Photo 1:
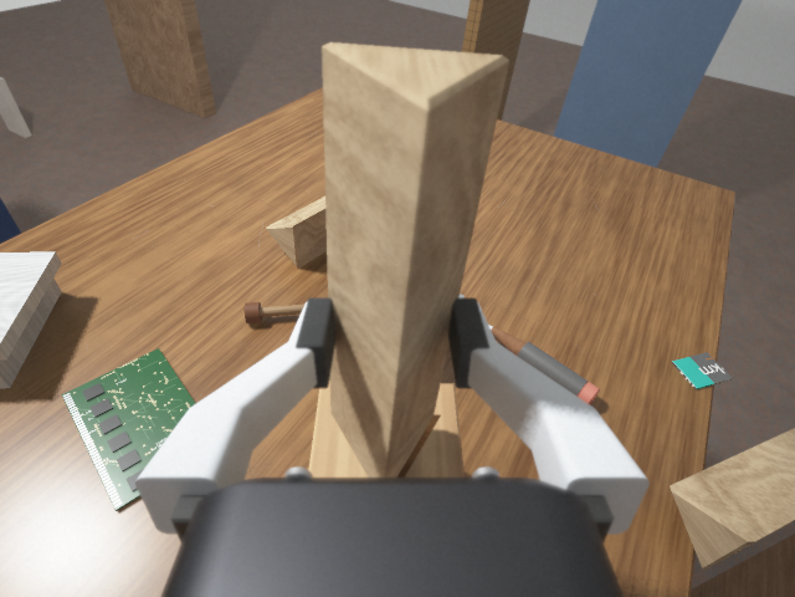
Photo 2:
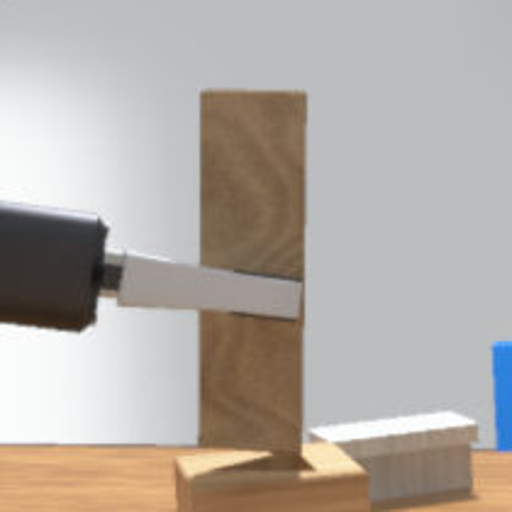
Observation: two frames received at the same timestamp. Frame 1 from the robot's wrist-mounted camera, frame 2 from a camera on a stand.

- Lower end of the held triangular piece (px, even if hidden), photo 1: (382, 442)
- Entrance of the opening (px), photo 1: (388, 440)
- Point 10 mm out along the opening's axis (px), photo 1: (390, 428)
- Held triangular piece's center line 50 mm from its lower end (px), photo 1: (390, 356)
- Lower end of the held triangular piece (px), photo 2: (260, 446)
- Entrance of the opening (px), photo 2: (273, 463)
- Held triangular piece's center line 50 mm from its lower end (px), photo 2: (261, 319)
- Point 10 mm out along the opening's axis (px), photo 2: (272, 438)
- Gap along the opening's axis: 7 mm
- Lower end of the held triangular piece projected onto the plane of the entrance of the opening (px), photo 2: (261, 463)
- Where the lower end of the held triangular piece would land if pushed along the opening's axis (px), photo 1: (381, 450)
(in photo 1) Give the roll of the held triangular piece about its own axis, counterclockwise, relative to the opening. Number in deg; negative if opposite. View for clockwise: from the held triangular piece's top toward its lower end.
1
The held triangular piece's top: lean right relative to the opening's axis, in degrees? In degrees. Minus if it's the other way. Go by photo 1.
0
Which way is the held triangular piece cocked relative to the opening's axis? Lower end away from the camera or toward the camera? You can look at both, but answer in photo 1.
Toward
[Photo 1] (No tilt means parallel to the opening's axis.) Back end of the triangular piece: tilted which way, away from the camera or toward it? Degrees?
Away from the camera, 4°
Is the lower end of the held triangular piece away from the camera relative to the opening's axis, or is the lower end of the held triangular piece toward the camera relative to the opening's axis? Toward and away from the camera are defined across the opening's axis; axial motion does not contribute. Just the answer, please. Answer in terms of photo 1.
Toward
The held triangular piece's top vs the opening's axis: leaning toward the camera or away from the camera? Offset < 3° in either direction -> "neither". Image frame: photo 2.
neither
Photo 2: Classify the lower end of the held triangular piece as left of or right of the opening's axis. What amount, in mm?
Left, 5 mm
